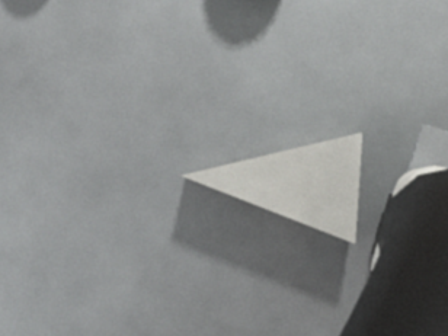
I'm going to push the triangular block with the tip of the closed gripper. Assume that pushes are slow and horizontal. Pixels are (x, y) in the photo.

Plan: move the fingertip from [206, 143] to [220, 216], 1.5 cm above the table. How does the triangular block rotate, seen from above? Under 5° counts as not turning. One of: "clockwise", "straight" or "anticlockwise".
anticlockwise
